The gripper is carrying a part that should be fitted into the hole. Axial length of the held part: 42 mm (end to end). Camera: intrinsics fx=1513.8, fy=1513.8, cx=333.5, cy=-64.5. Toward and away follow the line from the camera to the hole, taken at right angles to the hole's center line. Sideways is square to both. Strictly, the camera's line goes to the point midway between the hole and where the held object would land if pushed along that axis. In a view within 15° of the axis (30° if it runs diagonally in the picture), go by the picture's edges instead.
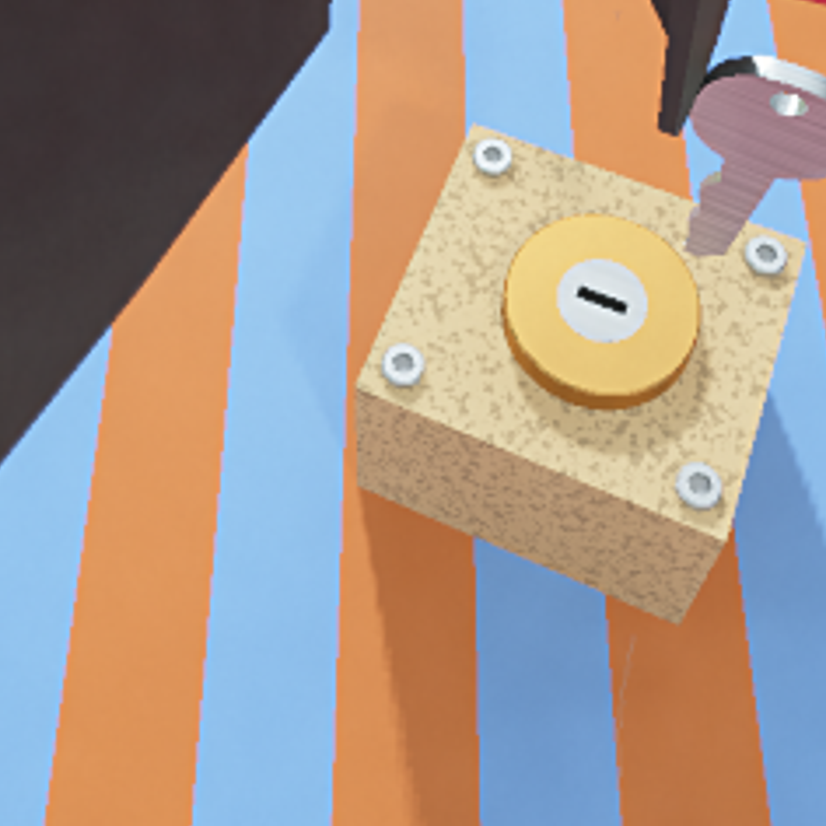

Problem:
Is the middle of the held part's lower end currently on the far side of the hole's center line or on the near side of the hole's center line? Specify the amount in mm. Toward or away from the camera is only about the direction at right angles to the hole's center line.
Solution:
near side, 3.1 mm
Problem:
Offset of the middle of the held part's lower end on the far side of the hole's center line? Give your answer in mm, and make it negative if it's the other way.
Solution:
-3.1
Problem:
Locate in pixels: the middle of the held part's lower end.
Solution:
(692, 248)
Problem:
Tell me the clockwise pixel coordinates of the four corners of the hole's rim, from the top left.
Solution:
(579, 284), (629, 303), (624, 315), (575, 296)
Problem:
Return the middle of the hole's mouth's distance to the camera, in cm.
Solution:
23.6 cm
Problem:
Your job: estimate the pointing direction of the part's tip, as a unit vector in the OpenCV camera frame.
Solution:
[-0.10, 0.61, 0.79]
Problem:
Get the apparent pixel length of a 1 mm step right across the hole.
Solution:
6.9
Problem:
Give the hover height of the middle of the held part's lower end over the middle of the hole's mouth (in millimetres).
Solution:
28.9 mm
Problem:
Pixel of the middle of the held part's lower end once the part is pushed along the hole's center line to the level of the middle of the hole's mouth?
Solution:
(660, 340)
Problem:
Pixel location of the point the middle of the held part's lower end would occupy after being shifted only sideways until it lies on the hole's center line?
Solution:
(626, 205)
